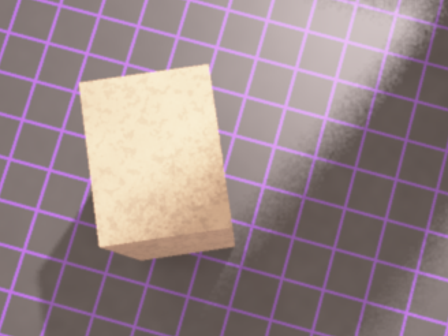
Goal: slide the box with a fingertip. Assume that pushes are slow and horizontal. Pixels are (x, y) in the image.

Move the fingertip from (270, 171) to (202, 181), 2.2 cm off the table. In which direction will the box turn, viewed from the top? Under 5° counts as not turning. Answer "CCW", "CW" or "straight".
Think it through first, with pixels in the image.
In the image, it goes mostly left.
The center of mass is at (169, 177). Projected to the push's height, it's at (174, 185).
The push's line passes through the center of mass.
Pushing left, through the center of mass, slides it with almost no turn.
Answer: straight
